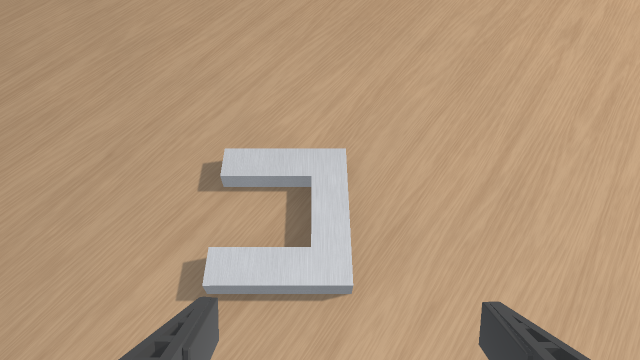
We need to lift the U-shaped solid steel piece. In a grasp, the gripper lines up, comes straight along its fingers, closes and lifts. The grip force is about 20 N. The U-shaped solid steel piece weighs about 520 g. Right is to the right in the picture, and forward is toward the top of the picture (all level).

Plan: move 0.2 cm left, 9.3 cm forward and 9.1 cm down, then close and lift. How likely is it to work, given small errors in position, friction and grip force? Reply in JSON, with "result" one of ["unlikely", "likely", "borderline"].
{"result": "likely"}

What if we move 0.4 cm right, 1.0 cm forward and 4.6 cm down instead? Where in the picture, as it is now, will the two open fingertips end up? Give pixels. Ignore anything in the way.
[251, 330] and [448, 333]

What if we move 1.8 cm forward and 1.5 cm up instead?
[217, 247] and [482, 252]
